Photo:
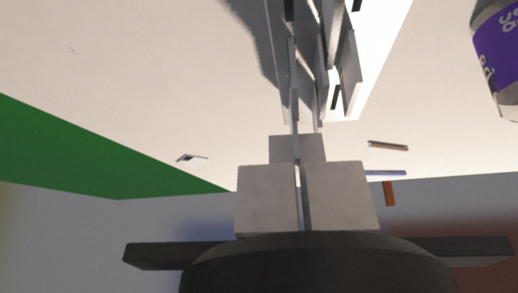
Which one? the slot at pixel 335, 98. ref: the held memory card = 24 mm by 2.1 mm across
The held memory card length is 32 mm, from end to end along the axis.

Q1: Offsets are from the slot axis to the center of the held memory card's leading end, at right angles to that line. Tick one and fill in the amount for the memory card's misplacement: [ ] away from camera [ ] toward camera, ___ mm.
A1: Toward camera, 5.9 mm
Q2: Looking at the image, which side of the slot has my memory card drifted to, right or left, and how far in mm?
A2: Left, 20.2 mm
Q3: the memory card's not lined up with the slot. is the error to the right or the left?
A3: to the left
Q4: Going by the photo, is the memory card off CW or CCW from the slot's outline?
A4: It's off 3.6° CW.
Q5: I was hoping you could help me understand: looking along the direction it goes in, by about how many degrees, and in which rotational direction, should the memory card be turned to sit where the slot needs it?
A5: 3.6° counterclockwise
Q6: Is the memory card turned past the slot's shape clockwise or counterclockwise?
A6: clockwise
